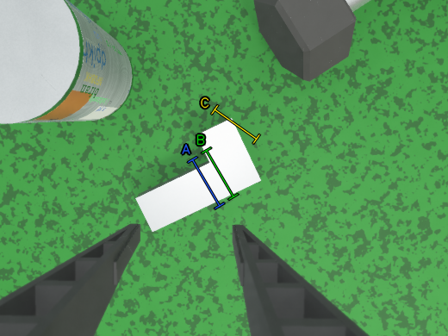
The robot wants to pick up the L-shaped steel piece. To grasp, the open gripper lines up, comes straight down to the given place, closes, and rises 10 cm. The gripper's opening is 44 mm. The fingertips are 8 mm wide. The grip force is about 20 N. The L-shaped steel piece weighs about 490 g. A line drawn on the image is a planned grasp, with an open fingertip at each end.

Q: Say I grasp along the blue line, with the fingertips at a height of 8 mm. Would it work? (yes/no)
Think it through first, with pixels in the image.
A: Open fingertips: (192, 159) and (219, 205)
Way in: clear.
The fingers overlap it by 10 mm from their tips.
Width at the pads: 30 mm
Once gripped, the pads press on it about 5° from head-on.
Weight: about 490 g
Center of mass: (202, 177), 4 mm horizontally from the middle of where it's gripped
The pads can hold that.
Answer: yes
